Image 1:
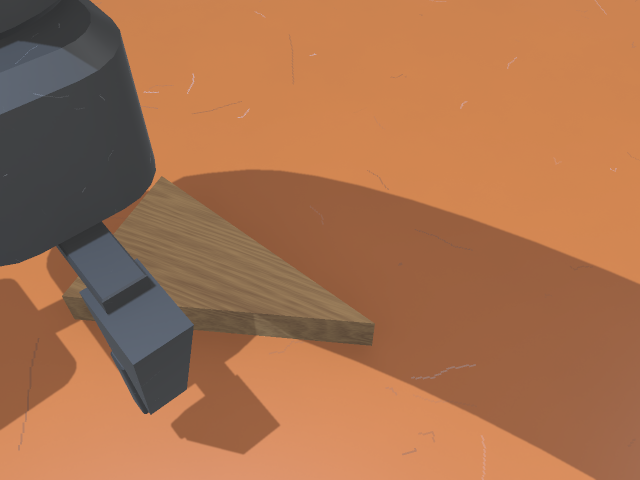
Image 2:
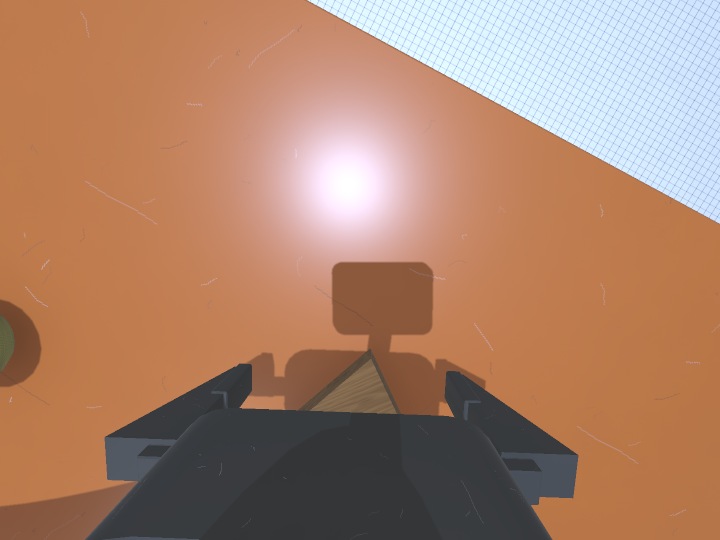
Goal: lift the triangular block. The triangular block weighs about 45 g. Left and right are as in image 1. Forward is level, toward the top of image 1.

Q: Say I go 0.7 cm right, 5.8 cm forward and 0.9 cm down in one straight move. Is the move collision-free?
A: Yes
